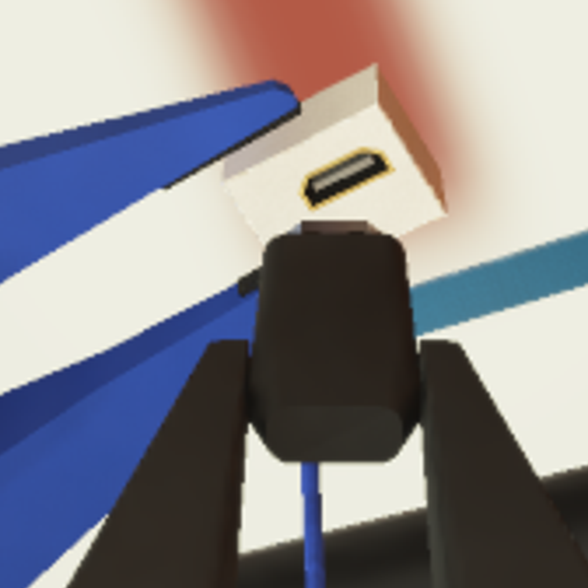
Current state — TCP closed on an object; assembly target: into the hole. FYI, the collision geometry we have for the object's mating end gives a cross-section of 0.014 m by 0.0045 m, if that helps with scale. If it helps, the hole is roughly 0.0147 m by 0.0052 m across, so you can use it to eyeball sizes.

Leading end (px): (334,234)
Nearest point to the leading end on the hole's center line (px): (344,260)
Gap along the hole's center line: 26 mm

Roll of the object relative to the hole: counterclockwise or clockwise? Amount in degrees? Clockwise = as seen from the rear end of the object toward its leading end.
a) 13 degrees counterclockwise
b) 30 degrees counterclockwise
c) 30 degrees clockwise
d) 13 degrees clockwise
c

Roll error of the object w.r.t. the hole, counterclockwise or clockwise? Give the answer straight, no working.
Clockwise
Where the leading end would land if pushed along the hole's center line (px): (334,152)

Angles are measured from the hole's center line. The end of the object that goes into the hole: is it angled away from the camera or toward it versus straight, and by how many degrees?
Away from the camera, 6°

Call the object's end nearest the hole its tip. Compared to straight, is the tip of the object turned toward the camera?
No
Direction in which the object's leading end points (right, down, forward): [0.00, -0.33, 0.95]
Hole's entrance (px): (343,176)

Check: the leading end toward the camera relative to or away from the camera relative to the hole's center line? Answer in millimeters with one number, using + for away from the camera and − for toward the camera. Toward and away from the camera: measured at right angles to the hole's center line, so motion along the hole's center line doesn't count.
-5

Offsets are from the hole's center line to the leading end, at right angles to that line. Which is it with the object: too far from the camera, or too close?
Too close to the camera, 5 mm.
